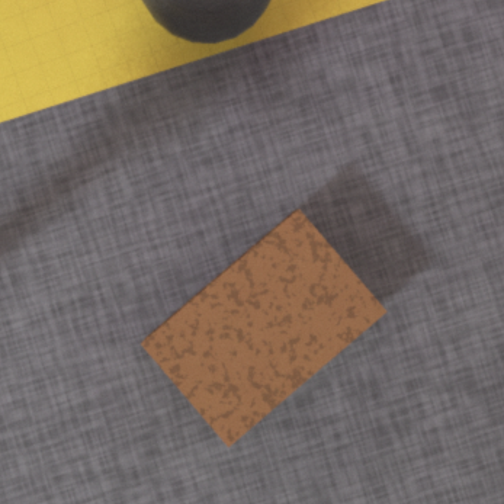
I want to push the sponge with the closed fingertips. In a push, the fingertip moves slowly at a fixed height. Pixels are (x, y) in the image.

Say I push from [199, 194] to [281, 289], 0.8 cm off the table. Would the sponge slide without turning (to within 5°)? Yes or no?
No
